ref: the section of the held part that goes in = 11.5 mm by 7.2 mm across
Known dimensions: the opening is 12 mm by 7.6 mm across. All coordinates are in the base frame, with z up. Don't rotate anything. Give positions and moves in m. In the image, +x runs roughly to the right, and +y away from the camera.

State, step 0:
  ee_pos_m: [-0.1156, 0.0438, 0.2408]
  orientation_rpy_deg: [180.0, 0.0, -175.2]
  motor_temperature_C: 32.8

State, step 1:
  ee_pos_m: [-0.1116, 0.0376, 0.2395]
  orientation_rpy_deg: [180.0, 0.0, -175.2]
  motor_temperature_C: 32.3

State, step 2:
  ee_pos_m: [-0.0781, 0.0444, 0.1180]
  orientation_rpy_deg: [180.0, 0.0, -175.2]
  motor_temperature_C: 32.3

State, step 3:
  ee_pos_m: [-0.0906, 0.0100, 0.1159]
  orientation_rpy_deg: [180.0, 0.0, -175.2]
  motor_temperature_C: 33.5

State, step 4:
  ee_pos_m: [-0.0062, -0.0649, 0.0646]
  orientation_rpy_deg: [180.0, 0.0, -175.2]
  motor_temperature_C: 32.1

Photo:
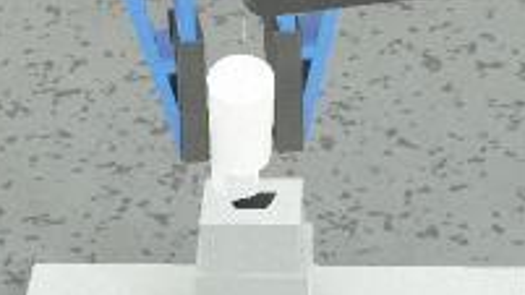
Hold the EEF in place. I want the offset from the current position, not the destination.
[0.0000, 0.0000, 0.0000]
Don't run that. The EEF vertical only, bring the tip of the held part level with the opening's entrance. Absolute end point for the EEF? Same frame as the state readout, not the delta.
[-0.0062, -0.0649, 0.0543]
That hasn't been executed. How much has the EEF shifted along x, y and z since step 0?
[0.1094, -0.1087, -0.1762]
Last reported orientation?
[180.0, 0.0, -175.2]
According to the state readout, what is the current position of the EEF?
[-0.0062, -0.0649, 0.0646]
